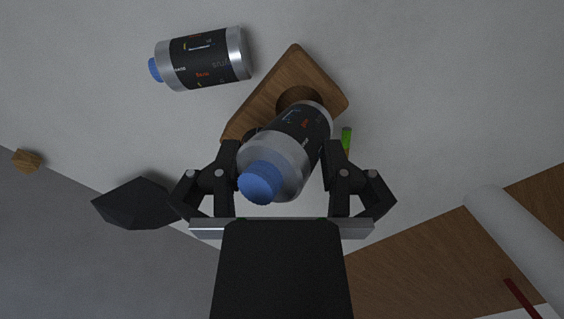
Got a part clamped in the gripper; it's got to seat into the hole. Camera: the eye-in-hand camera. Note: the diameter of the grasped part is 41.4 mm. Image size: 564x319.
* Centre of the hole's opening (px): [299, 109]
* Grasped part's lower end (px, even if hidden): [307, 125]
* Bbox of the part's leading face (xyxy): [286, 101, 331, 146]
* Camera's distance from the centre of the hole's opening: 19.8 cm
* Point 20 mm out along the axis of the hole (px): [301, 119]
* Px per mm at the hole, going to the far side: 1.0
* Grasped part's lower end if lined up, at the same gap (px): [302, 125]
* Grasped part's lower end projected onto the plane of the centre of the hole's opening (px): [304, 109]
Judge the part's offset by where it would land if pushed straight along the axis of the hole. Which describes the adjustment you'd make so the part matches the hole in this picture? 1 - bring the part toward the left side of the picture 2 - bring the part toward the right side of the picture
1
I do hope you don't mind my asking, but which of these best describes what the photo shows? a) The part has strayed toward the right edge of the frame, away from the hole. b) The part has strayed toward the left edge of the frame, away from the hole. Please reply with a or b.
a
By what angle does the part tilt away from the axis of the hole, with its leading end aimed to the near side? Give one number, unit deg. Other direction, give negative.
-9
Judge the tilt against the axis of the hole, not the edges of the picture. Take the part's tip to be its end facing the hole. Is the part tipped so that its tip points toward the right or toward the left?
Its tip points toward the right.
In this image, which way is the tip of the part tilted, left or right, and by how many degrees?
Right, 23 degrees
